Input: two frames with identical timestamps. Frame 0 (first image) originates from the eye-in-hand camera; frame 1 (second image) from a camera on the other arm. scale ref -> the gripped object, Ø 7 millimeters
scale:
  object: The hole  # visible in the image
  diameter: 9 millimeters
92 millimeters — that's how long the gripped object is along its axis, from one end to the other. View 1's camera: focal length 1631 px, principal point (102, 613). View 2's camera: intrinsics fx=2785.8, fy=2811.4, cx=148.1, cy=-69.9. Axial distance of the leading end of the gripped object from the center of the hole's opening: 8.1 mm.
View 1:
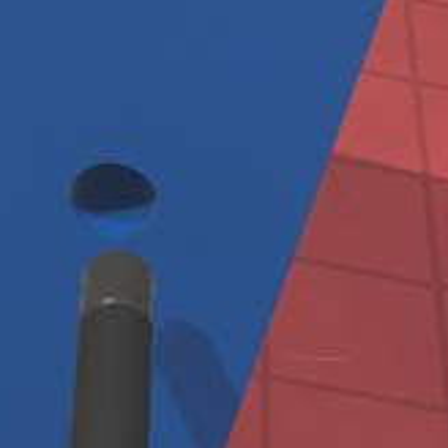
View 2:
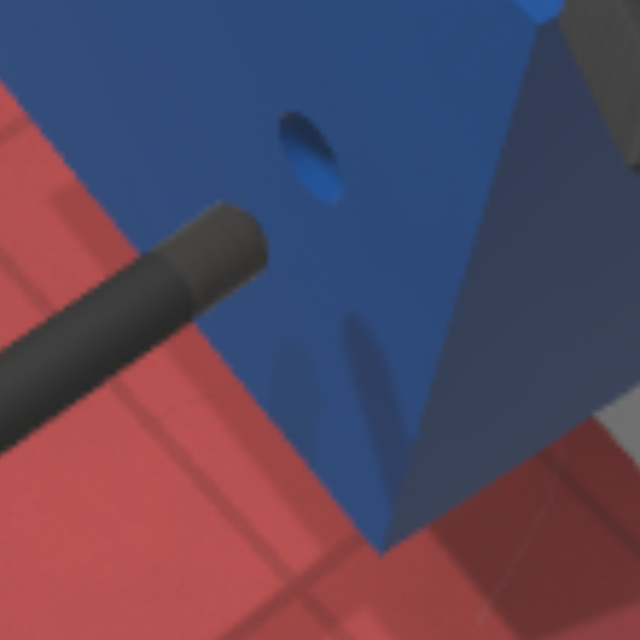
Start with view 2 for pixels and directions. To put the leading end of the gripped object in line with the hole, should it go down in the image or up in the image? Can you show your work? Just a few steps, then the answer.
Leading end at (248, 232), hole at (310, 157)
Gap along the axis ≈ 8.1 mm
Pushed straight in, it lands at (321, 189)
Its miss has a component of 33.4 px down in the image
Scale that way ≈ 11.6 px/mm
Offset = 33.4 / 11.6 = 2.9 mm
=> up
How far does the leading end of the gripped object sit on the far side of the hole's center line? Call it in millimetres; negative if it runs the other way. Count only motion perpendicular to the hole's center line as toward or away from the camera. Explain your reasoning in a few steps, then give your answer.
View 2: leading end at (248, 232), hole at (310, 157)
View 1: leading end at (118, 273), hole at (113, 200)
Let g be the gap along the axis, d the offset away from view 2's camera, and s the offset downward in view 2
s ≈ 2.9 mm
In view 2 it looks 7.9 mm out along the axis: 0.91 g + 0.42 d = 7.9
In view 1 it looks 6.7 mm out along the axis: 0.6 g + 0.72 d + 0.35 s = 6.7
Solving: g = 8.2 mm, d = 1.1 mm
=> 1.1
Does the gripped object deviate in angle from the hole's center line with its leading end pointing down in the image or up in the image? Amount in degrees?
up, 3°
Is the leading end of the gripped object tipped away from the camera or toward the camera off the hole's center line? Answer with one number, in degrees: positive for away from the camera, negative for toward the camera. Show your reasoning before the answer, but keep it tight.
Leading end at (248, 232)
20 mm back along its center line: (70, 354)
If it were straight, that would be at (56, 345)
The difference has a component of 6.0 px toward the camera
At about 3.79 px/mm, that's 6.0 / 3.79 = 1.6 mm
Its rear end leans asin(1.6 / 20) = 5° that way, so its leading end points away from the camera
=> 5
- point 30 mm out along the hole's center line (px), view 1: (69, 402)
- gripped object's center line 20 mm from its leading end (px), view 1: (111, 408)
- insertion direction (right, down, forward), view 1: [0.13, -0.76, 0.64]
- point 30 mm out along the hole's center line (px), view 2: (24, 323)
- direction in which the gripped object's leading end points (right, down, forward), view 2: [0.75, -0.45, 0.48]
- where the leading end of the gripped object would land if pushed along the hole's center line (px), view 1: (128, 224)
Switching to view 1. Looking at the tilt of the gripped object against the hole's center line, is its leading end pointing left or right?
left
